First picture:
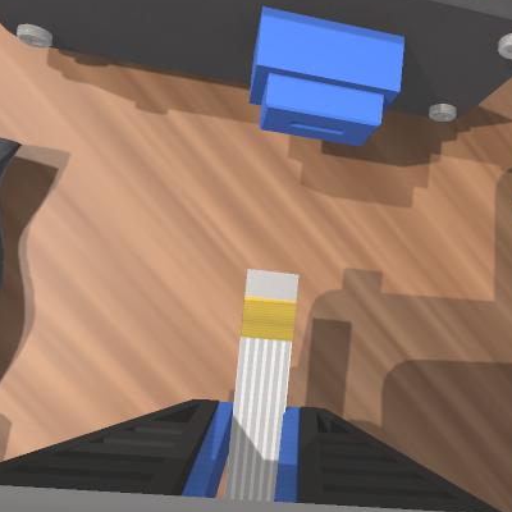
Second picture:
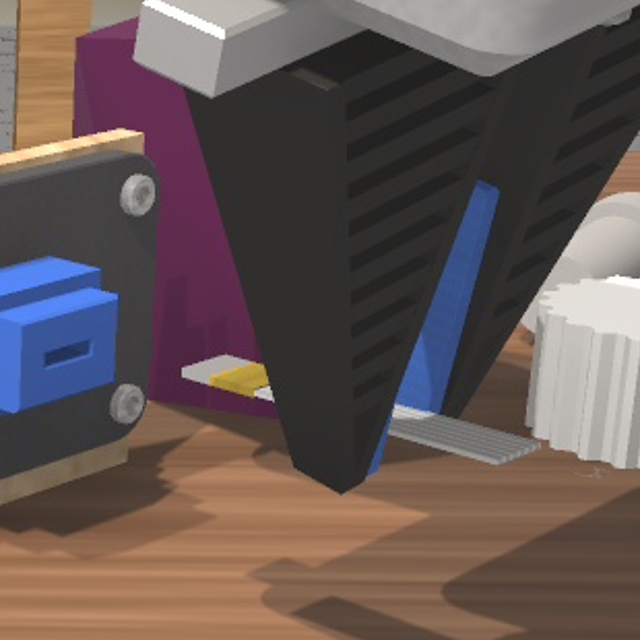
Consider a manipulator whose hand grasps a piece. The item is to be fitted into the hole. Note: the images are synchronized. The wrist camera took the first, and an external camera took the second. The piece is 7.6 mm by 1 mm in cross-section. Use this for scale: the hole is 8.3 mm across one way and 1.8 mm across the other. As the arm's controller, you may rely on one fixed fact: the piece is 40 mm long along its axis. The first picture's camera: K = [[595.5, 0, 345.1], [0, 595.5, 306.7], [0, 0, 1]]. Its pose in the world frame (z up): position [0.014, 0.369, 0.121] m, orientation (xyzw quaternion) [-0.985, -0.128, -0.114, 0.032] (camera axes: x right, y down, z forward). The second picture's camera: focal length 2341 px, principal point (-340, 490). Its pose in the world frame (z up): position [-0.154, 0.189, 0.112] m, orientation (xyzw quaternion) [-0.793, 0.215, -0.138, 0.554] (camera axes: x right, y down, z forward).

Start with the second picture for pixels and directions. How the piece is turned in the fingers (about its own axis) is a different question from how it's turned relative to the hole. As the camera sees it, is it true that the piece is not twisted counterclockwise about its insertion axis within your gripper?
Yes
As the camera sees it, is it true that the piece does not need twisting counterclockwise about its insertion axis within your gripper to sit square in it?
No
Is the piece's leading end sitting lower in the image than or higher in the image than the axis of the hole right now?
Higher
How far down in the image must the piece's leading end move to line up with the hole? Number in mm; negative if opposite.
3
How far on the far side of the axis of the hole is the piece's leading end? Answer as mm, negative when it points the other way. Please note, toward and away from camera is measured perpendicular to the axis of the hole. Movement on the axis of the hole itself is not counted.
-7
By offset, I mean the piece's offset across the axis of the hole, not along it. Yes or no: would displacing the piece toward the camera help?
No
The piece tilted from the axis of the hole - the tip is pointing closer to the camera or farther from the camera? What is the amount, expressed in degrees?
0.1° farther
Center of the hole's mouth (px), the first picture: (317, 128)
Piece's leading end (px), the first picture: (273, 272)
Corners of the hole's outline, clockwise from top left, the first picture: (293, 121), (343, 130), (341, 134), (291, 125)
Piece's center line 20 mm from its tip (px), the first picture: (259, 407)
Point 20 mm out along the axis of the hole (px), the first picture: (306, 250)
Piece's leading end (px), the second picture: (203, 365)
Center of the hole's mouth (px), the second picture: (68, 354)
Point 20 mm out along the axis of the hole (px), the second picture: (198, 391)
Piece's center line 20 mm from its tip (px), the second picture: (353, 407)
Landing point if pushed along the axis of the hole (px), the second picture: (40, 320)
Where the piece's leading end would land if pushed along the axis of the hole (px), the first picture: (288, 110)
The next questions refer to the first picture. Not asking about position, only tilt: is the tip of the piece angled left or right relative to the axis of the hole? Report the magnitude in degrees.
0.1° right
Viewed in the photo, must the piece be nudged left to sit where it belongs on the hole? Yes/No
No
